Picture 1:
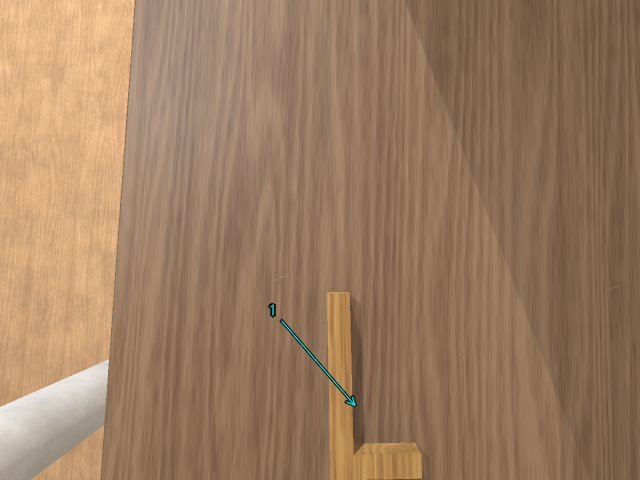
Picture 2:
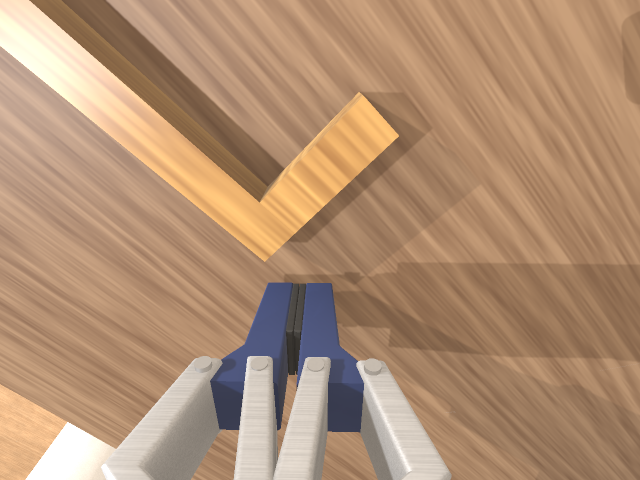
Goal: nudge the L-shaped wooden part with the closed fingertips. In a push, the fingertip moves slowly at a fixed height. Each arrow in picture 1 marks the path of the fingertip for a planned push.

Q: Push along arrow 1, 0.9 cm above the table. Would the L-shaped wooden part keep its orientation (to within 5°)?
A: No
